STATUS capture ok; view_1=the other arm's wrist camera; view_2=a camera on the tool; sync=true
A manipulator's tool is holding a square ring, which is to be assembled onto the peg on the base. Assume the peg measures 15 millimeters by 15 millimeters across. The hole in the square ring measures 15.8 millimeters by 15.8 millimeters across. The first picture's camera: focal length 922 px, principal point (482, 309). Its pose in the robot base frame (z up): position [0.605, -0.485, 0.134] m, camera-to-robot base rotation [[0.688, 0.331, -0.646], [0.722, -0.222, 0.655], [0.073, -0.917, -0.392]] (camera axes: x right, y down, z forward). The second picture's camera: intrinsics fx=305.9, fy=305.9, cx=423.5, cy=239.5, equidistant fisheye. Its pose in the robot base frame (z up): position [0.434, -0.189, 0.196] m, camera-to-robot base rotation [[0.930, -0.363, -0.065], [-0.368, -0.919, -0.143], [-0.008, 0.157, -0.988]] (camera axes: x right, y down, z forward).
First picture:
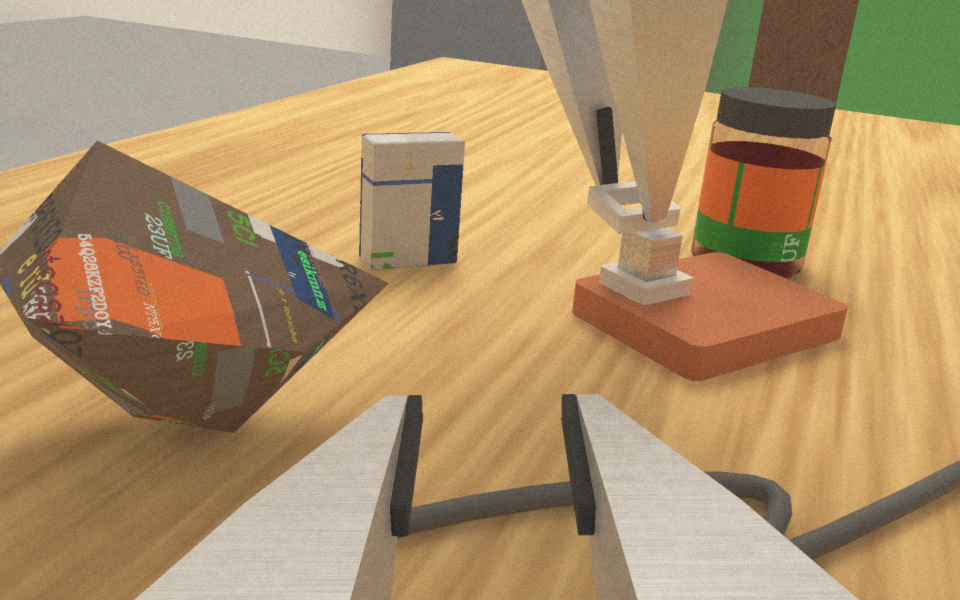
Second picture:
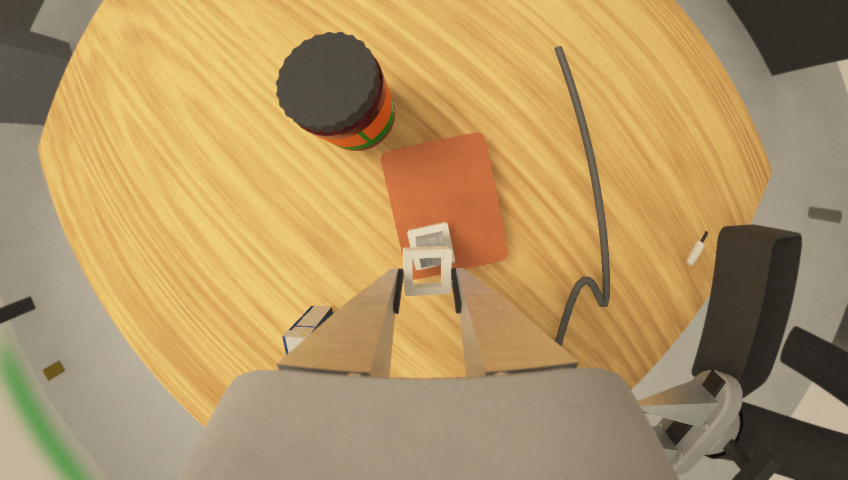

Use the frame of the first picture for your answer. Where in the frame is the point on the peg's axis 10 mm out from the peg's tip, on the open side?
(656, 204)

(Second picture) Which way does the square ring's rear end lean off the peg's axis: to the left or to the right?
Right

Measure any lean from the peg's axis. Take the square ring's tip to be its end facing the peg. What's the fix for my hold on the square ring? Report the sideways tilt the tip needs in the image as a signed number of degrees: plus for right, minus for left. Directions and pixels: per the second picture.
8°

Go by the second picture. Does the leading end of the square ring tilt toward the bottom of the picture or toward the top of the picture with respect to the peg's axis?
Up

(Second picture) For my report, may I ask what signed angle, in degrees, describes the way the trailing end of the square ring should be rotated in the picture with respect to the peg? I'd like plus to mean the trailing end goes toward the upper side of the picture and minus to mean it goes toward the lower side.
+4°

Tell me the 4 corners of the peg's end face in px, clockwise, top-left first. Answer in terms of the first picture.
(623, 227), (653, 223), (682, 235), (652, 240)

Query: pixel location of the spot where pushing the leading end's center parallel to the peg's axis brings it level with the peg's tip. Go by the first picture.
(629, 230)

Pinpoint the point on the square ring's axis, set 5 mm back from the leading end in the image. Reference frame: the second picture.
(427, 271)

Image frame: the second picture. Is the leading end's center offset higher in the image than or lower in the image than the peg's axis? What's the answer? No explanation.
Lower

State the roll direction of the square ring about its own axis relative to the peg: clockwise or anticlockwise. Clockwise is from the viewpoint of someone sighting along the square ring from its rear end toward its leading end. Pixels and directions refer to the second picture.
Clockwise

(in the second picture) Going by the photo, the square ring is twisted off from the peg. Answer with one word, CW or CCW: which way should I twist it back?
CCW

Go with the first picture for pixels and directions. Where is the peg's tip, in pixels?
(652, 231)

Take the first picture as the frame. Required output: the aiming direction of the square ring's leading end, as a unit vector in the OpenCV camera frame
[-0.07, 0.84, 0.53]

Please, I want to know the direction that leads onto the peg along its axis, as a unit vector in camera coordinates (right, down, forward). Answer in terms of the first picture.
[-0.07, 0.92, 0.39]

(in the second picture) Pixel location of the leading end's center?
(426, 268)

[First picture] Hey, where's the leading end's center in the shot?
(631, 215)

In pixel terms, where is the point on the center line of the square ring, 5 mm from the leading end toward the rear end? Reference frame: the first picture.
(633, 202)

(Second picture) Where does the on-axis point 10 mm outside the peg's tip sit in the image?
(432, 255)

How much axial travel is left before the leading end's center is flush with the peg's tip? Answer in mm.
5.6 mm

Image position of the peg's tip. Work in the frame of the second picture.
(431, 252)

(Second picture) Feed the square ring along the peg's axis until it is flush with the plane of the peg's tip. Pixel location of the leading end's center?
(426, 266)

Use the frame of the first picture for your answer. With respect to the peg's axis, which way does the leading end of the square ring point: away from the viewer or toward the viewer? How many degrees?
Away, 9°

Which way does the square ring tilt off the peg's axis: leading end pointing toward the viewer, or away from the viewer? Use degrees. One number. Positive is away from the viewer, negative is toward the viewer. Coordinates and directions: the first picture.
9
